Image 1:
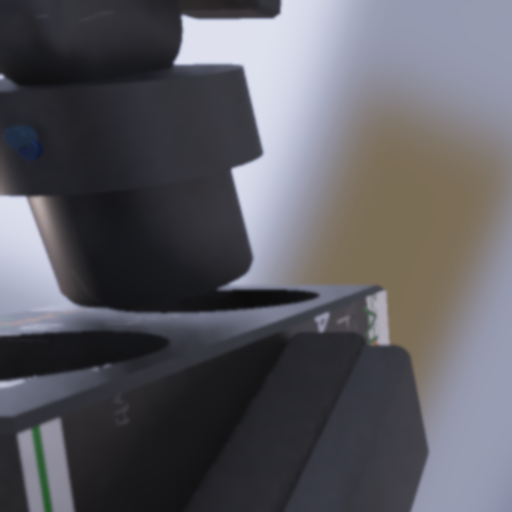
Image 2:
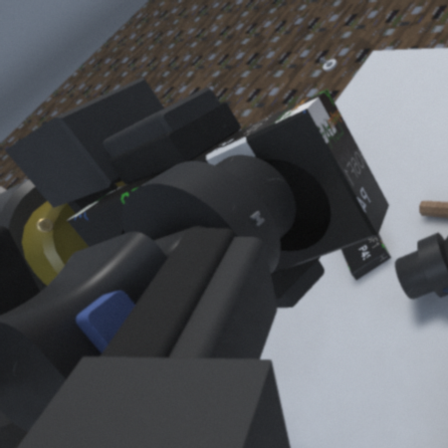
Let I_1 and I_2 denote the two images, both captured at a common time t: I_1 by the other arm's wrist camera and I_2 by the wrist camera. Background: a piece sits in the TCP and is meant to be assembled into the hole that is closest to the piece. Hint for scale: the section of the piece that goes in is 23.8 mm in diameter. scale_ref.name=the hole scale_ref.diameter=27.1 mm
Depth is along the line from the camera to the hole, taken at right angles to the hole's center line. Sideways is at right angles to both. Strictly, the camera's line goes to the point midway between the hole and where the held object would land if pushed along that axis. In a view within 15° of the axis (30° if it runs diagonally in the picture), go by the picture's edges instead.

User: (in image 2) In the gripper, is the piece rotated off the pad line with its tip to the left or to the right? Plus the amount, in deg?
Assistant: 18.3° right

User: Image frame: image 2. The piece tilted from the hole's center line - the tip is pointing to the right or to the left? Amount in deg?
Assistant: 7.4° right

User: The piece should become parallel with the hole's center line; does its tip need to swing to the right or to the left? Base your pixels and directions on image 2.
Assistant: Left

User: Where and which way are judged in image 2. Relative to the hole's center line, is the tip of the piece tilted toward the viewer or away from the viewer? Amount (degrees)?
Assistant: 11.2° toward

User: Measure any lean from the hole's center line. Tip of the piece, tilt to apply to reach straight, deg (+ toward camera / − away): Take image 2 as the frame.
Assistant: -11.2°

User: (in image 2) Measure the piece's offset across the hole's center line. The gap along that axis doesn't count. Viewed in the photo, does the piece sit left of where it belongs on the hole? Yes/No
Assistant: Yes

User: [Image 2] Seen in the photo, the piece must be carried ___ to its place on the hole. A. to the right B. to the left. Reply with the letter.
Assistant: A

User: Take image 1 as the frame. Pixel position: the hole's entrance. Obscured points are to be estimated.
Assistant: (218, 299)

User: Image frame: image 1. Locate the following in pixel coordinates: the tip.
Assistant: (163, 279)

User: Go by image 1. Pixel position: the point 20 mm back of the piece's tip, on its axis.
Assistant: (118, 131)

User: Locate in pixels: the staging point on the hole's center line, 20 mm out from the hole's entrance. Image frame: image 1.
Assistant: (203, 155)

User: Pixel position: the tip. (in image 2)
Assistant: (256, 196)

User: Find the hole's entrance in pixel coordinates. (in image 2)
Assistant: (280, 207)

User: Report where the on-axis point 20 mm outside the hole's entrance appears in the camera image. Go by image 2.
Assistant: (252, 245)

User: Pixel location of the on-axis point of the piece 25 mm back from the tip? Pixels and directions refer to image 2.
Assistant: (191, 247)

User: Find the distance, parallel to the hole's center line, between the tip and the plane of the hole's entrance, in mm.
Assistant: 3 mm

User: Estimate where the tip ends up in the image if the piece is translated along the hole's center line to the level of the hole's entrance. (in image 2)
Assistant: (261, 191)

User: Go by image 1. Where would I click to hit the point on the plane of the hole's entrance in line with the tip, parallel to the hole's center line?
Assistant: (166, 301)
